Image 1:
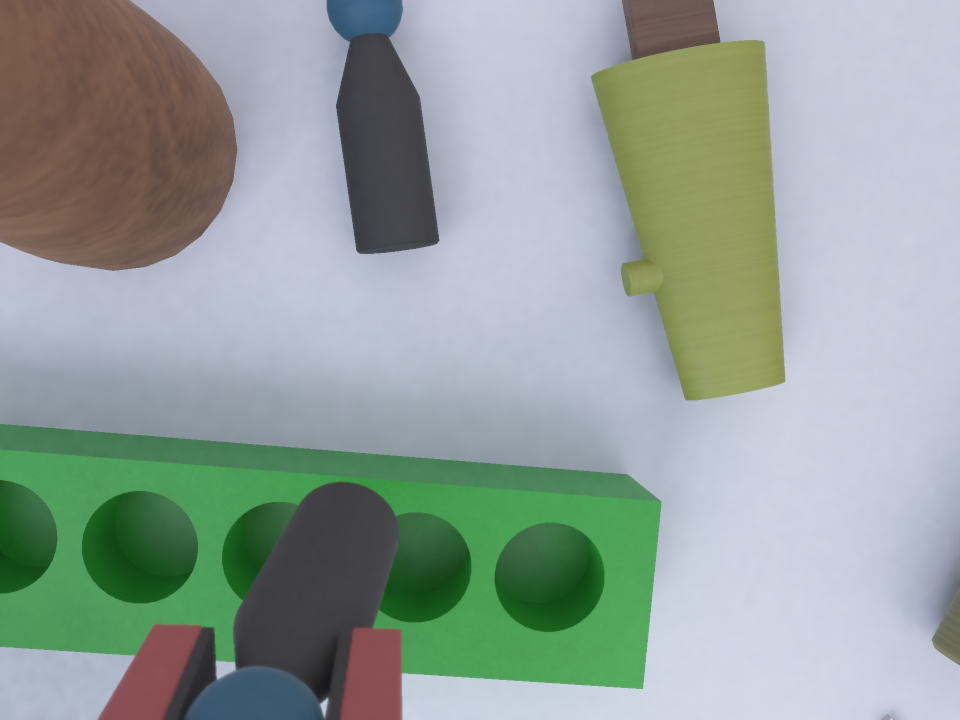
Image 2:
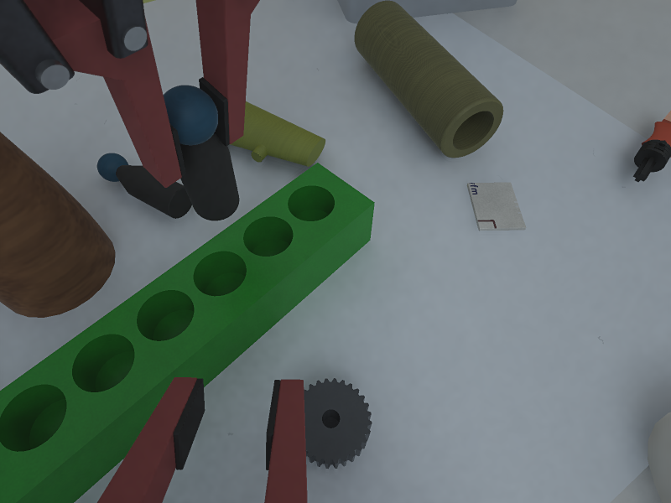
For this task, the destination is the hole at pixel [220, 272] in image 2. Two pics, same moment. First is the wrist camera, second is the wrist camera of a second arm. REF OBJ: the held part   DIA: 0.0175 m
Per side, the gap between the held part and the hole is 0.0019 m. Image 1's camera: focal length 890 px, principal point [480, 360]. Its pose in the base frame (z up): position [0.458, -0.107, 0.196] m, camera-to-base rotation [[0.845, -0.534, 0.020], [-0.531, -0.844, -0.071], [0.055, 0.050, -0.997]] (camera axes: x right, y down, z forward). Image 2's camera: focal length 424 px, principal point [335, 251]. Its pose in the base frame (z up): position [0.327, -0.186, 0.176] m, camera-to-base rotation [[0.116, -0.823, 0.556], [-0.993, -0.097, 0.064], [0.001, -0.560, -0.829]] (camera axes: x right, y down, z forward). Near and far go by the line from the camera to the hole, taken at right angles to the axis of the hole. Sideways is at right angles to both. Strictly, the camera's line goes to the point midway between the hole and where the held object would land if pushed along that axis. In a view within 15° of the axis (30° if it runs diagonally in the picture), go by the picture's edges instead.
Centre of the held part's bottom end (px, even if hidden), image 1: [346, 530]
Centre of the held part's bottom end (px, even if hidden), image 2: [216, 200]
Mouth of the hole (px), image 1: [279, 557]
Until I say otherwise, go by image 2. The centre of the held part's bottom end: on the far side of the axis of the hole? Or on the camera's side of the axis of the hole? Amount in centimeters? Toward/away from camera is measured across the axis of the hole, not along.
1.61 cm to the far side
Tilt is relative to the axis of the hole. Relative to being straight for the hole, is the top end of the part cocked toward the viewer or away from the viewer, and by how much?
Toward the viewer, 15°
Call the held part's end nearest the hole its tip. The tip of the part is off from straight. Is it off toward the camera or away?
away
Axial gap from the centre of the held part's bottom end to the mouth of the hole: 2.32 cm
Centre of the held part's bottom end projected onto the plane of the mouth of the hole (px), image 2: [228, 236]
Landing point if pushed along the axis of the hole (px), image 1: [358, 500]
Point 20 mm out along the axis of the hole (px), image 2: [207, 244]
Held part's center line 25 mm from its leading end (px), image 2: [204, 165]
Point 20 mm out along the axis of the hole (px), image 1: [258, 590]
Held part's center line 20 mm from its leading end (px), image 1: [317, 595]
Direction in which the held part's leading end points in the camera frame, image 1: [0.06, -0.28, 0.96]
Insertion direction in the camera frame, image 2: [0.00, 0.56, 0.83]
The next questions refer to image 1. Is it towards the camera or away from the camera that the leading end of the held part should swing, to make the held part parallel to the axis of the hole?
Away
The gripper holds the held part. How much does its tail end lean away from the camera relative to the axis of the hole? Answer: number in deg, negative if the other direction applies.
15
